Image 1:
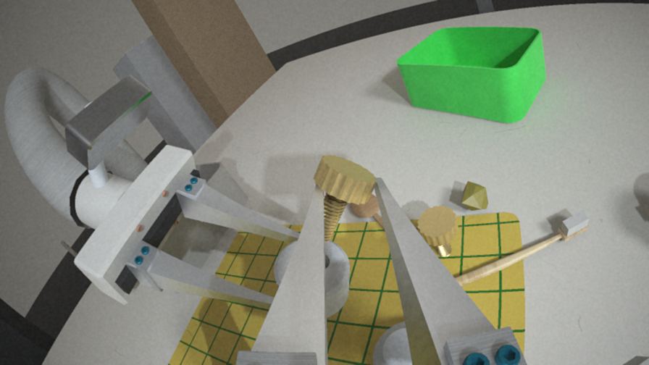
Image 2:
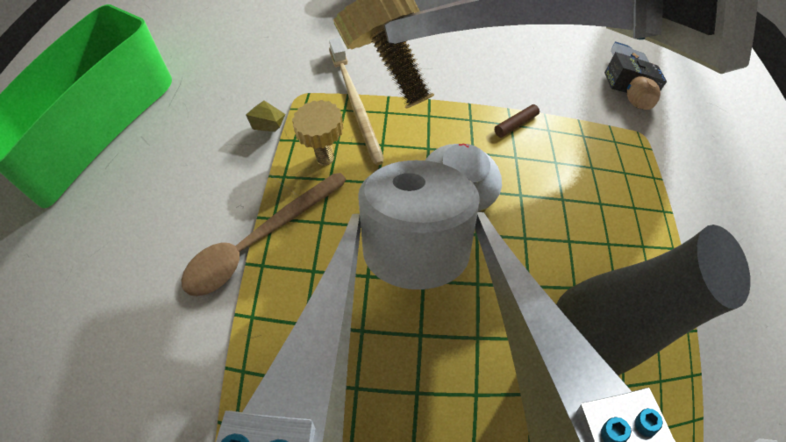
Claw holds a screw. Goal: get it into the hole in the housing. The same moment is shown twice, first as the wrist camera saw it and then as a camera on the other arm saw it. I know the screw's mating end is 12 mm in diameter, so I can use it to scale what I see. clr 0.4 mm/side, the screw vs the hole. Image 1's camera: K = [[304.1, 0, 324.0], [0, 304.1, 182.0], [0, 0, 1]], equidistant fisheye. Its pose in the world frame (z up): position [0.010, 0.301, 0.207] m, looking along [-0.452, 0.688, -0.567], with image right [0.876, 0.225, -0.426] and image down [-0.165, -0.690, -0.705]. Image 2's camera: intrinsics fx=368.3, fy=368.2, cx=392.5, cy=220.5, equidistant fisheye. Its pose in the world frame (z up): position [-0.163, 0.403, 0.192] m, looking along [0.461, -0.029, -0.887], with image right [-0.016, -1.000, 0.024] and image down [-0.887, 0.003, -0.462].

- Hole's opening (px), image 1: [319, 261]
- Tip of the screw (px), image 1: [319, 235]
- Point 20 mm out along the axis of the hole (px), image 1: [317, 242]
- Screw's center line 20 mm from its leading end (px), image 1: [334, 203]
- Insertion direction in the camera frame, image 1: [0.04, 0.73, 0.68]
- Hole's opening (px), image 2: [409, 181]
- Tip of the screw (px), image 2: [420, 102]
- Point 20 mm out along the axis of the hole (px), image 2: [409, 135]
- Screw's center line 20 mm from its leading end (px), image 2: [395, 52]
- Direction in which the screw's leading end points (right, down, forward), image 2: [0.44, 0.85, 0.30]
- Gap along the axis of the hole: 32.1 mm
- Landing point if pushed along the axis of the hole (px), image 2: [417, 177]
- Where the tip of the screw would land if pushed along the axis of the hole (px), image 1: [322, 267]
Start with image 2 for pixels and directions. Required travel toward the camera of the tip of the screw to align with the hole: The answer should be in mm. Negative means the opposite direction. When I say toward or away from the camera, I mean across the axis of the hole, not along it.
3.0
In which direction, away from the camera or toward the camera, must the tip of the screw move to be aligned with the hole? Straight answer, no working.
Toward
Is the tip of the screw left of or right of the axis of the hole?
Right
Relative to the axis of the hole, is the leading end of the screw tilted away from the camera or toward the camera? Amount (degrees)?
Toward, 18°
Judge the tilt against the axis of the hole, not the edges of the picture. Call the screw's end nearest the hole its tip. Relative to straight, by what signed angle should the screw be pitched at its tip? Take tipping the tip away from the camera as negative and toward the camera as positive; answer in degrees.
-18°
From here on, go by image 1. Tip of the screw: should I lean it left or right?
Right.
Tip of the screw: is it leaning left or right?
Left.
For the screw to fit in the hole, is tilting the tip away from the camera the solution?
Yes
